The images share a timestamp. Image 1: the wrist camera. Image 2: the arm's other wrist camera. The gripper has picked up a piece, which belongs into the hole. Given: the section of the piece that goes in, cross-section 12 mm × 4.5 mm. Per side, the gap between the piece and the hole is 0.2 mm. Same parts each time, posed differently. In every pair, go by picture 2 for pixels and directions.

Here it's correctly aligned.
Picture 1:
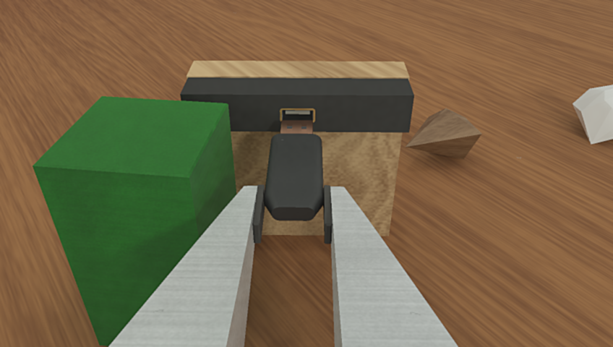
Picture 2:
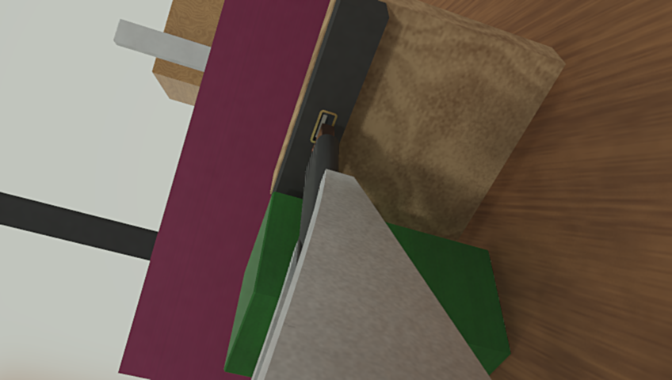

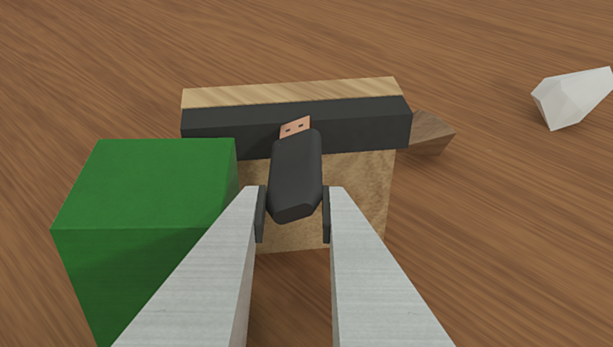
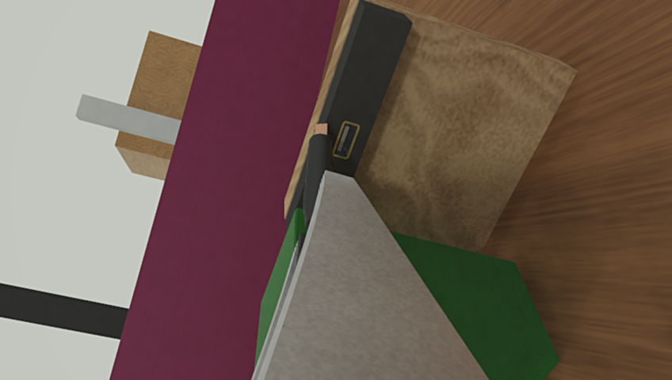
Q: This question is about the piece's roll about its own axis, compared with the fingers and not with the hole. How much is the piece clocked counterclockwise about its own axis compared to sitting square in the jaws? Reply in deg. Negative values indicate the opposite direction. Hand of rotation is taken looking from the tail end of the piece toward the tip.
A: +23.4
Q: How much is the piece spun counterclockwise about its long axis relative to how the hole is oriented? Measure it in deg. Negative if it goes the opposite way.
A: +23.4
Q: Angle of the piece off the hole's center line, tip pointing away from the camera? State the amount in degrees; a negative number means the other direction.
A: -6.4
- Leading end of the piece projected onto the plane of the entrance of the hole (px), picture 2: (322, 137)
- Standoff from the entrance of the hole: 1.2 mm

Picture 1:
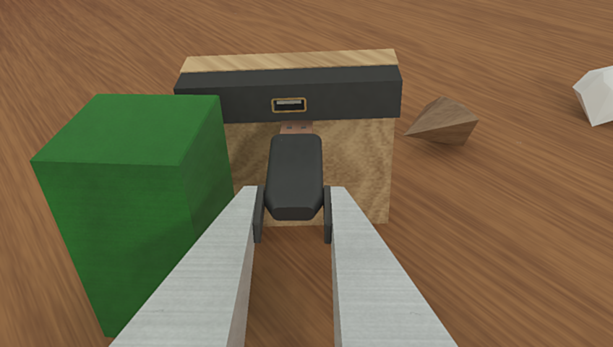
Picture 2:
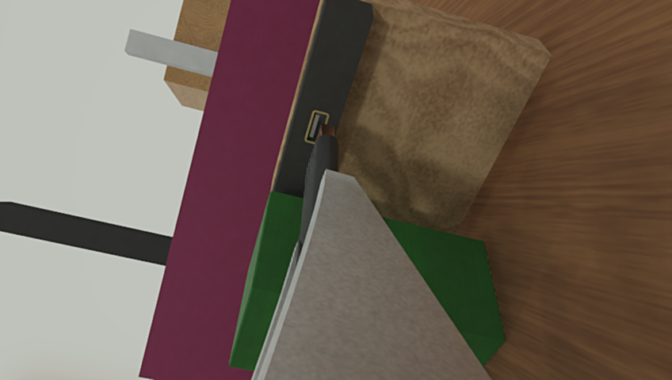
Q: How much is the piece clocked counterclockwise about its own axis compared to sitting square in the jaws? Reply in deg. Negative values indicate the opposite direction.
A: +1.2
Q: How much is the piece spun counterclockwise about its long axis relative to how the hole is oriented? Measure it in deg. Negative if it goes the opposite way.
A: -1.4
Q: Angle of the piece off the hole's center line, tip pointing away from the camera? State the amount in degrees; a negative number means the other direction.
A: +0.1
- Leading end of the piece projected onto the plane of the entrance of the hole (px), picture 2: (324, 121)
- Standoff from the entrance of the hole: 13.0 mm

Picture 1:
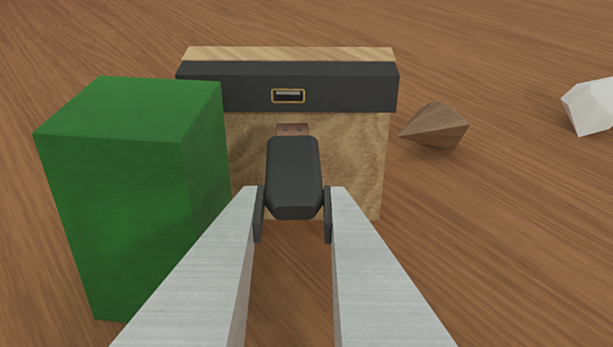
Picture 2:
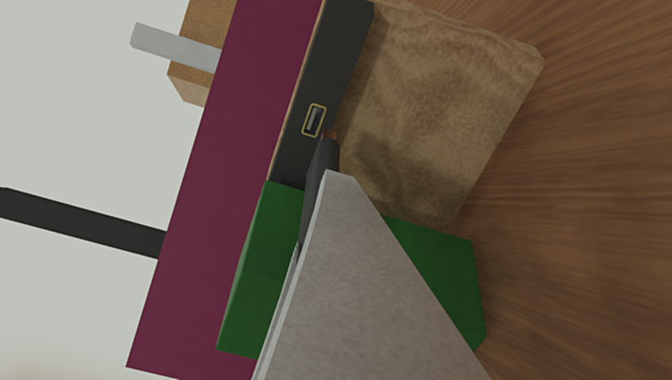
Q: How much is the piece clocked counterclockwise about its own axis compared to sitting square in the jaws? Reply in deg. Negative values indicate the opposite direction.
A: 0.0
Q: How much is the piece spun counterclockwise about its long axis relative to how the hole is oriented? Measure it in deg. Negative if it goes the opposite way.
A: 0.0
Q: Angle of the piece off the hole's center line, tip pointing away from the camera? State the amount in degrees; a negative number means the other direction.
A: +2.4
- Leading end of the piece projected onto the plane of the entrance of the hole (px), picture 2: (327, 119)
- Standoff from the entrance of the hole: 18.8 mm

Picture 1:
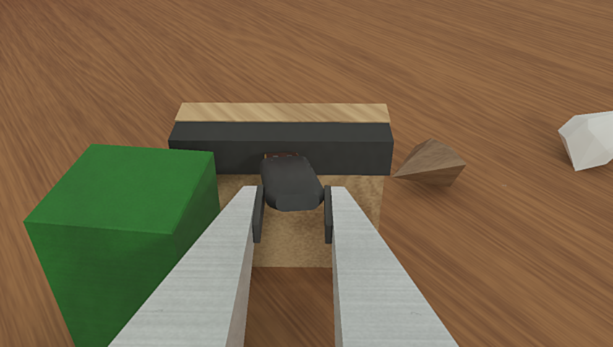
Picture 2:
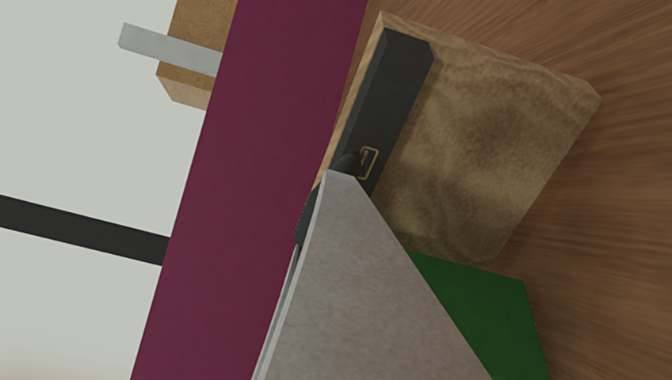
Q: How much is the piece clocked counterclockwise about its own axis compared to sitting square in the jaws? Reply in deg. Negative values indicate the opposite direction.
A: +1.4
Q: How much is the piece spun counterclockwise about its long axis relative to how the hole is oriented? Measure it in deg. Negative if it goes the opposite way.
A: 0.0
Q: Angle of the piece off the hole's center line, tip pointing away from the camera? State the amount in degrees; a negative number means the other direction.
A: +15.3
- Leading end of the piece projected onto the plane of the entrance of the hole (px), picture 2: (353, 159)
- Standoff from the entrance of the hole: 5.3 mm

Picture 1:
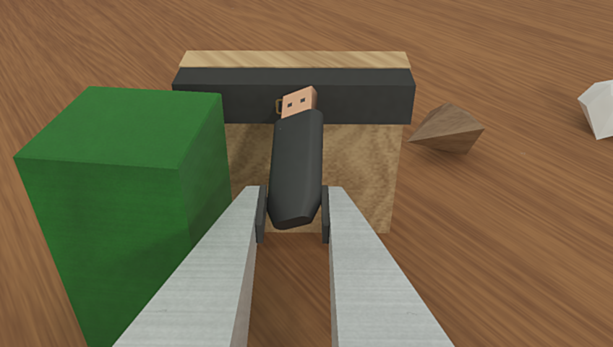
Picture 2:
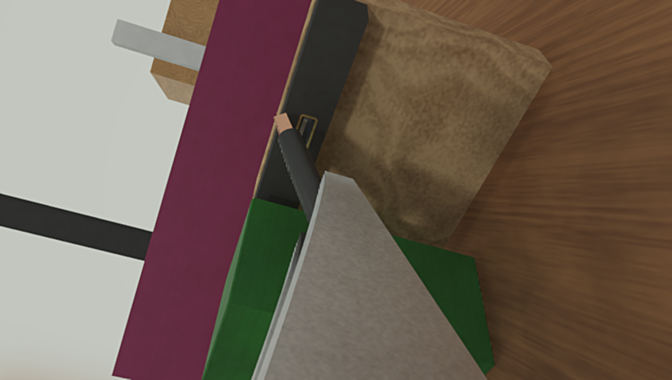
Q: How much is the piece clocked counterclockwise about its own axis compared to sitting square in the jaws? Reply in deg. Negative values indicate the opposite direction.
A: +29.9
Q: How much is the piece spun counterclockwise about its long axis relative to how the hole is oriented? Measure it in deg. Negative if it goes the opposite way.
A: +29.6
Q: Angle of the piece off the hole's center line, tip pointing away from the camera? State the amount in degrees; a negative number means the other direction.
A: -5.1
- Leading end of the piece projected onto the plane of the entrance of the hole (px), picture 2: (285, 121)
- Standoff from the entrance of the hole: 5.1 mm
